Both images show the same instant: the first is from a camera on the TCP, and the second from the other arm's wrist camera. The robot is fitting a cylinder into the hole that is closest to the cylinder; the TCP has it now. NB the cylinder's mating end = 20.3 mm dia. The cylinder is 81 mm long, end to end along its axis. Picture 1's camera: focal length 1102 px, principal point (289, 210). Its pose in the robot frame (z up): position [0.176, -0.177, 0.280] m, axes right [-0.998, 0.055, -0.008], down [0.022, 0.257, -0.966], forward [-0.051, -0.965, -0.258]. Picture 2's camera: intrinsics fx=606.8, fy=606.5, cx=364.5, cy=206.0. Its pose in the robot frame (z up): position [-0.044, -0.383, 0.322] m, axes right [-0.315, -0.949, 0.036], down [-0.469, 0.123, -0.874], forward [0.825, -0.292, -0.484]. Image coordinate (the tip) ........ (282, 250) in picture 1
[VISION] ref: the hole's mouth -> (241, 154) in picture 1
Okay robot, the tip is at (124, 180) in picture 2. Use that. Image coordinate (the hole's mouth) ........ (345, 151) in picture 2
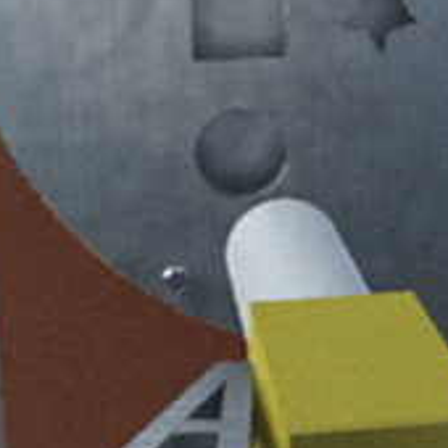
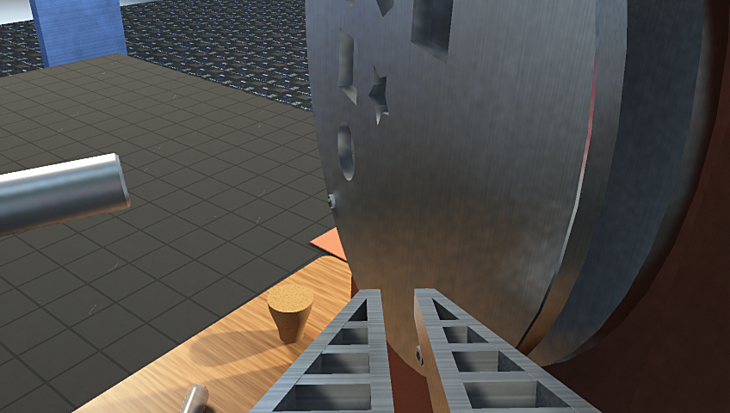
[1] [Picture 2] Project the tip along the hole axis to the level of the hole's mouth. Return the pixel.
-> (350, 156)
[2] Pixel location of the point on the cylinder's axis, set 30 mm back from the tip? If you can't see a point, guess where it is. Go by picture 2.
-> (33, 199)
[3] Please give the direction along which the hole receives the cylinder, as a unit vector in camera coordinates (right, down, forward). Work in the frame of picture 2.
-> [0.95, -0.12, 0.29]
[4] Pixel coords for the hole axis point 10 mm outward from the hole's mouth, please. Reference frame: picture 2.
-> (322, 153)
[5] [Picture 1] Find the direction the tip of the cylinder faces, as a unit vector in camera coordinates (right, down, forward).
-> [-0.15, -0.32, 0.93]
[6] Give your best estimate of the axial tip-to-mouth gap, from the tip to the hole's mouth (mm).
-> 85 mm
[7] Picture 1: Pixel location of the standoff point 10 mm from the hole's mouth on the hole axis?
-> (242, 163)
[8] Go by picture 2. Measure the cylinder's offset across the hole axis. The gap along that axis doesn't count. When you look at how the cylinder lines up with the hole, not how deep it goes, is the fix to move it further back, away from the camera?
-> Yes
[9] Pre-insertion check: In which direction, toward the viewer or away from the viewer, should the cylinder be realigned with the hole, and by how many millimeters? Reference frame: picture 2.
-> Away from the viewer, 6 mm
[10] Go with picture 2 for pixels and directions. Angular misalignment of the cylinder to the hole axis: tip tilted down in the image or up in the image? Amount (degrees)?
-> up, 6°
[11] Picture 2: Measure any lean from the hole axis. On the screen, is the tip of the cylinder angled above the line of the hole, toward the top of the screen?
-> Yes
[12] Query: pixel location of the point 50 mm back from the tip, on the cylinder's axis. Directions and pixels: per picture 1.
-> (334, 381)
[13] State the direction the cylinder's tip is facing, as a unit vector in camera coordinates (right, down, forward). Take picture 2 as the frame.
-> [0.91, -0.23, 0.33]
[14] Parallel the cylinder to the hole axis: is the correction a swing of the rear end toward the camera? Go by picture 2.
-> no
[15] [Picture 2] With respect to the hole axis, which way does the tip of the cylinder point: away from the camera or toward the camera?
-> away
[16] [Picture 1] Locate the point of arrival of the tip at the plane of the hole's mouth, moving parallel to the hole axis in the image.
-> (266, 153)
